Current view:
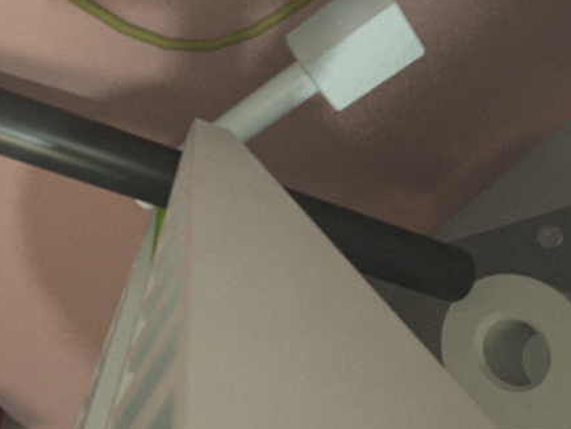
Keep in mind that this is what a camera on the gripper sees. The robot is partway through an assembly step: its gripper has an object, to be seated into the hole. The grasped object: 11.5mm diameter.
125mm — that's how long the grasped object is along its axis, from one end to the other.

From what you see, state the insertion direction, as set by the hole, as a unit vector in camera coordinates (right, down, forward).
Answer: [0.85, 0.36, 0.38]

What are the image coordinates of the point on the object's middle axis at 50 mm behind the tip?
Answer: (236, 201)

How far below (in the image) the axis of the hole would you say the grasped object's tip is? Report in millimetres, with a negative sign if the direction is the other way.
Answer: -10

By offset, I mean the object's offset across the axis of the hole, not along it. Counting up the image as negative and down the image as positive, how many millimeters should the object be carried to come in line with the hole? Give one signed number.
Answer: +10 mm

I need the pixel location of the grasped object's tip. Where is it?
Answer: (453, 274)

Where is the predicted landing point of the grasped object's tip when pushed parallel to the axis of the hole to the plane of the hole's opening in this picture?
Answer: (462, 277)

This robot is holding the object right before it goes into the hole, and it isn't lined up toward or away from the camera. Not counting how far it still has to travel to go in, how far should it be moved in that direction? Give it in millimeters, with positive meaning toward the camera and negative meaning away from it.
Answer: +13 mm

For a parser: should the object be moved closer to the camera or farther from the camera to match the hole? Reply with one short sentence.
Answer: It should be moved closer to the camera.

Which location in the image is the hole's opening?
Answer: (509, 350)

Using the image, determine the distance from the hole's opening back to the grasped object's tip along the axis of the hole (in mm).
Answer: 3 mm

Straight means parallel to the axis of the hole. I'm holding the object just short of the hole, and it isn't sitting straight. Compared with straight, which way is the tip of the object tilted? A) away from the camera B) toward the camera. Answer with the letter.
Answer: B

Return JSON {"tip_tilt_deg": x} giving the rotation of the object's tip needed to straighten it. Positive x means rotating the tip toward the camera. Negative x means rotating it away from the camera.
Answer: {"tip_tilt_deg": -13}

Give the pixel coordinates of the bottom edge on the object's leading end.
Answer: (447, 301)
